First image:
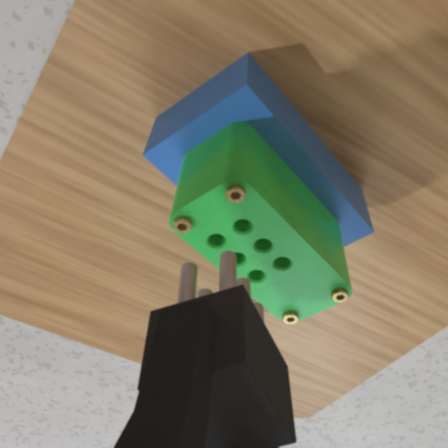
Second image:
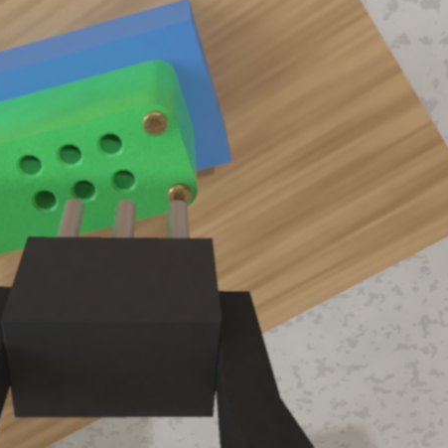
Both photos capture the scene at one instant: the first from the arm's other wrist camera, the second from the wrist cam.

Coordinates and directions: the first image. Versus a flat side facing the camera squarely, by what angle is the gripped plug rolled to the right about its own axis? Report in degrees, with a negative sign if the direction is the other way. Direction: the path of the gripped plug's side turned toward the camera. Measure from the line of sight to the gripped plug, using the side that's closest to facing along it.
-21.9
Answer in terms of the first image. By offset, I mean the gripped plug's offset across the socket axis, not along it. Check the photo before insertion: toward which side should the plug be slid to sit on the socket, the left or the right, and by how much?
The right, 8.1 mm
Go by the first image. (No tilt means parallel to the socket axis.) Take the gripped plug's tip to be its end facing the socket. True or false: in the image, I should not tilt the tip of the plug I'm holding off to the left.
True
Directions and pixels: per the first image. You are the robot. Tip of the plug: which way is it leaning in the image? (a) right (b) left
b
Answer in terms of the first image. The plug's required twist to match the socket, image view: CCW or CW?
CCW
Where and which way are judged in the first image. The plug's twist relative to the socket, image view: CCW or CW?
CW
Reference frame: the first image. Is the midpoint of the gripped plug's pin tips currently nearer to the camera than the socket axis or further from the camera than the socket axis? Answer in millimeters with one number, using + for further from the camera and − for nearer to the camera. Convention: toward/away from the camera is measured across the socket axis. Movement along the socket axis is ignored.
-14.2
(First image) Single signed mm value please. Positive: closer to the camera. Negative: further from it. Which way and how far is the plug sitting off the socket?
14.2
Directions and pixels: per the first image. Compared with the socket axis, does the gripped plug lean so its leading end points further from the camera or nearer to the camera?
Further
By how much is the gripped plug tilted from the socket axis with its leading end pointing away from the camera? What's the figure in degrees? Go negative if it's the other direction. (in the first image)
2.6
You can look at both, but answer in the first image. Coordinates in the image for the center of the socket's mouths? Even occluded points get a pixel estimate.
(250, 252)
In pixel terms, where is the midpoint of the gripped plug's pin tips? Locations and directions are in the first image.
(223, 288)
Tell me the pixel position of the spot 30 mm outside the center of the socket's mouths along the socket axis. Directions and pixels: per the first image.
(248, 325)
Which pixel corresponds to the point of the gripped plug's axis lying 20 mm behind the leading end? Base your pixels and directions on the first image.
(223, 348)
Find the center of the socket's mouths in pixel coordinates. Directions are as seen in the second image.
(77, 173)
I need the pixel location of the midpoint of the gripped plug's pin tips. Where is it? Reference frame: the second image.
(126, 228)
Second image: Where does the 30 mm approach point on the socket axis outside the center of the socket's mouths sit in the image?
(56, 240)
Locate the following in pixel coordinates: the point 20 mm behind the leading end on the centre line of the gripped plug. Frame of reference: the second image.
(120, 293)
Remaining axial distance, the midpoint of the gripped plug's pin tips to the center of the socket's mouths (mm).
27.3 mm
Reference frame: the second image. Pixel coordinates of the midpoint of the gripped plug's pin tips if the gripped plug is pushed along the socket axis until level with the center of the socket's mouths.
(134, 169)
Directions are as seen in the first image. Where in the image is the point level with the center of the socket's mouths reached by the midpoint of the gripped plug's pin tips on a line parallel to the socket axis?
(229, 223)
